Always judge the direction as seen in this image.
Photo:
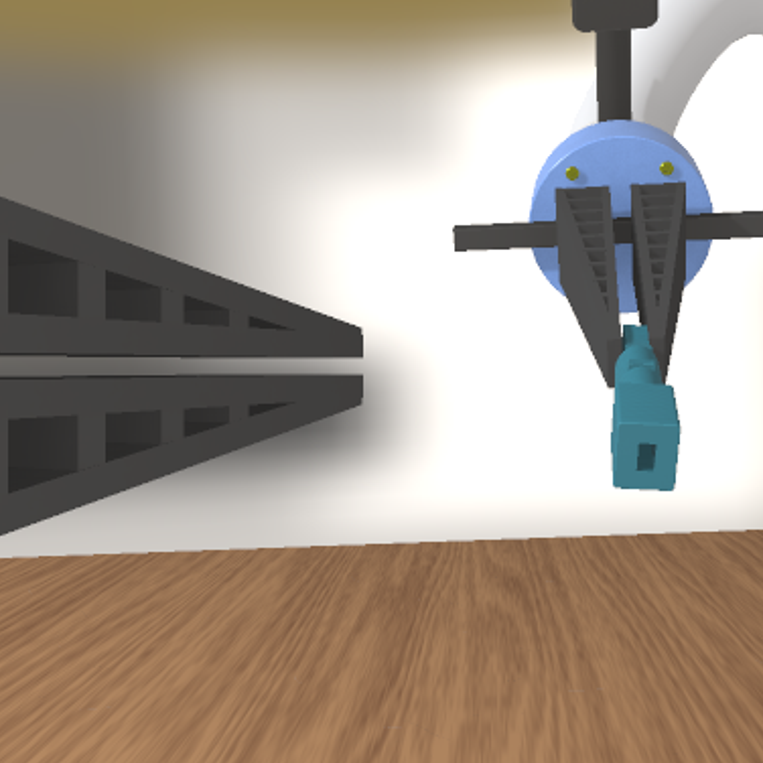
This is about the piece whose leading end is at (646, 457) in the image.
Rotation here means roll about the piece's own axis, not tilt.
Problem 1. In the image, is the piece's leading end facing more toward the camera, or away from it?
toward

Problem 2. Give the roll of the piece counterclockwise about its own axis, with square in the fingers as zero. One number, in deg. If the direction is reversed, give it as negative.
-5

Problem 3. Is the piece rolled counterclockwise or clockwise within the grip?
clockwise
